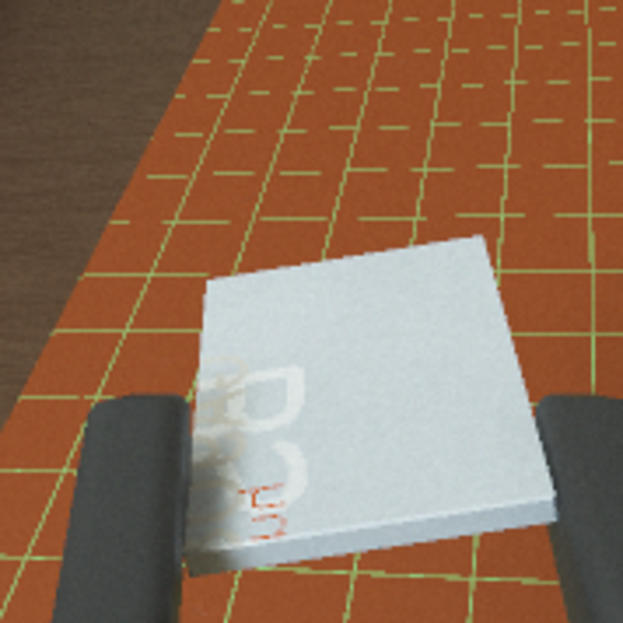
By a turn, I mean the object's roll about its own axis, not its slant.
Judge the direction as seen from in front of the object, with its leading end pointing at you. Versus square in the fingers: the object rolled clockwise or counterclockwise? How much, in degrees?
10 degrees clockwise

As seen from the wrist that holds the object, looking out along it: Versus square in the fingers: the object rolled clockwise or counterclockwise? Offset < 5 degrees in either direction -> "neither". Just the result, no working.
Counterclockwise

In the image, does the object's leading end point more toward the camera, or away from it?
Away

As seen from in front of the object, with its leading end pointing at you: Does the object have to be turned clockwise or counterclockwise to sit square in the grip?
Counterclockwise
